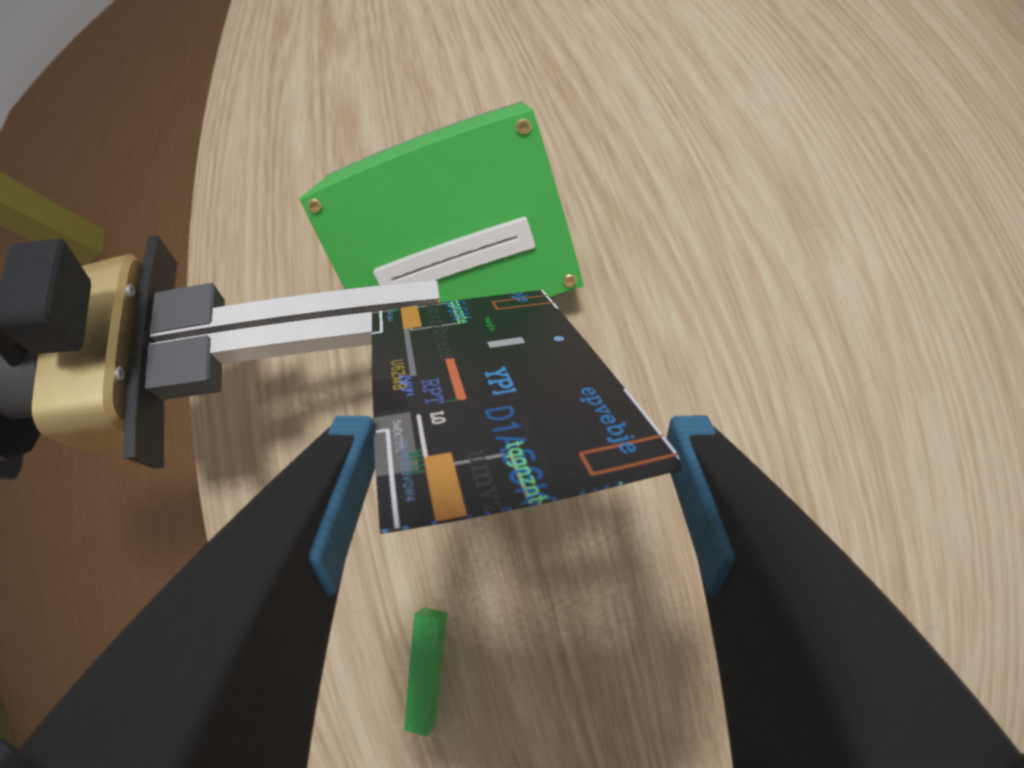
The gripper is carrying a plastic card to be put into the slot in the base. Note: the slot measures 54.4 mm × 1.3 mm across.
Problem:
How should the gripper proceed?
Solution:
Tilt the plastic card's rear end 10.2° left and 5.2° farther from the camera, pivoting on its tip. Roll it 16.9° counterclockwise, as seen from its rear end. Shift the plastic card 3.2 mm left and 5.8 mm farther from the camera. Then push it straight in.
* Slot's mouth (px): (452, 258)
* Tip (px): (458, 300)
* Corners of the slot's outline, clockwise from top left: (393, 278), (514, 236), (515, 239), (394, 280)
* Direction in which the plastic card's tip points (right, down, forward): [-0.25, -0.52, 0.81]
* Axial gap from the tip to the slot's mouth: 49.4 mm
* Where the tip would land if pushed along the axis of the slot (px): (461, 245)
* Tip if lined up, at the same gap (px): (447, 316)
